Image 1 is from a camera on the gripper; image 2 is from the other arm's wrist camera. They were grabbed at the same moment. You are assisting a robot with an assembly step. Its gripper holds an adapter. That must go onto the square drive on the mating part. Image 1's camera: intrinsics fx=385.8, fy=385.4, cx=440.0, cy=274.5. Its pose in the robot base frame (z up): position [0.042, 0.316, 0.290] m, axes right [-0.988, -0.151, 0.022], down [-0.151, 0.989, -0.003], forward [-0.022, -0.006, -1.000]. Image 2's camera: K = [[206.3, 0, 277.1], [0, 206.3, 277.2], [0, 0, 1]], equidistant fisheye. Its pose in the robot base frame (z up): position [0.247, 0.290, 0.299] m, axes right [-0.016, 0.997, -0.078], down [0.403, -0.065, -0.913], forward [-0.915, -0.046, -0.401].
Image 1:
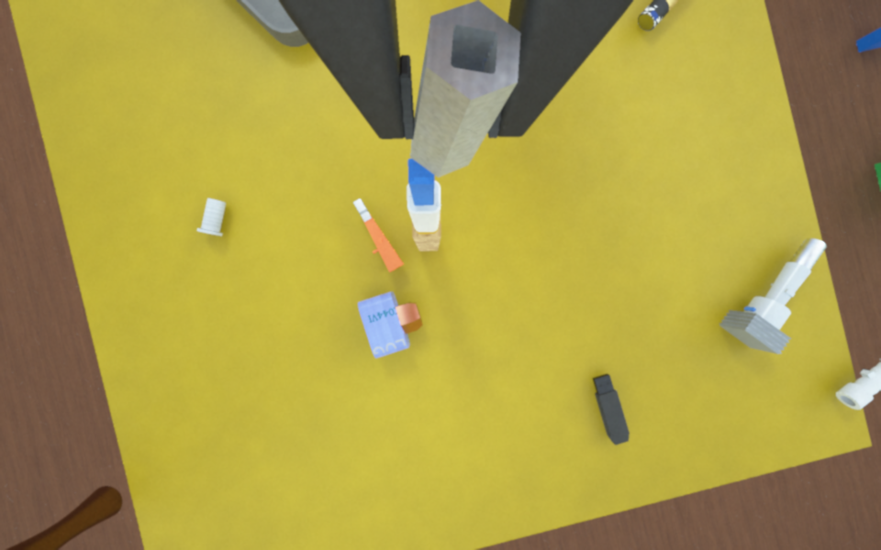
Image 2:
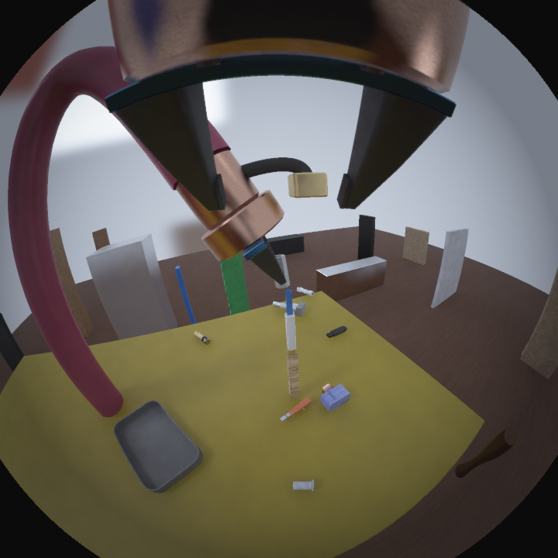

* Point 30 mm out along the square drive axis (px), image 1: (415, 119)
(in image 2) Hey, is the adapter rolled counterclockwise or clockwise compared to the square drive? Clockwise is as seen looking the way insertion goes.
Clockwise
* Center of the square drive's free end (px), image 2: (288, 289)
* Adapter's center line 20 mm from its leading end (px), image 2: (279, 268)
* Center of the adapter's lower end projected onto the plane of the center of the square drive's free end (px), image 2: (283, 288)
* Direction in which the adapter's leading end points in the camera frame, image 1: [-0.15, 0.09, 0.99]
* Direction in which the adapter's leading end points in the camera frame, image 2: [0.18, 0.94, 0.29]
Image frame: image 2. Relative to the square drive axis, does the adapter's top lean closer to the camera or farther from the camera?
Farther
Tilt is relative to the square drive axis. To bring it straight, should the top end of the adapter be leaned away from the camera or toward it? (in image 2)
Lean it 6 degrees toward the camera.
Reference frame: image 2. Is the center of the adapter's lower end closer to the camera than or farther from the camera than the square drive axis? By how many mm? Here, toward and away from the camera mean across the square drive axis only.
3.9 mm farther
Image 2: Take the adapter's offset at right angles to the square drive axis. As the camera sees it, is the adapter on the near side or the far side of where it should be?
the far side
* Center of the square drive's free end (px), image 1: (421, 169)
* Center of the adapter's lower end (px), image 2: (283, 286)
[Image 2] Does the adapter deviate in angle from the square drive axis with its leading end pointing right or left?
Right
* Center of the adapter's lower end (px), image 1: (440, 145)
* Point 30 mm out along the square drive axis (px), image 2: (286, 263)
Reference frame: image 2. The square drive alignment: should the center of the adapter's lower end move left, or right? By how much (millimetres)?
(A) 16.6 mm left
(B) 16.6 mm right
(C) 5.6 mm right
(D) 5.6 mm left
C
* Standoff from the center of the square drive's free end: 3.0 mm
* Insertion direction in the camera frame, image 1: [-0.02, 0.00, 1.00]
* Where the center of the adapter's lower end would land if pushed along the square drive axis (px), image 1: (440, 149)
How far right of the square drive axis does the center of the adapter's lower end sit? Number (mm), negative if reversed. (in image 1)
4.7
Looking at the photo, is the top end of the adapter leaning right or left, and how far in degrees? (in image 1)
Right, 7°
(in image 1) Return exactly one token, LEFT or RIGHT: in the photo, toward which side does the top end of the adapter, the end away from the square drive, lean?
RIGHT
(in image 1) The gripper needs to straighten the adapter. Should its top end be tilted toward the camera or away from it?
toward
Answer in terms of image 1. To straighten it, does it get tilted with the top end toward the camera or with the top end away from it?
Top toward
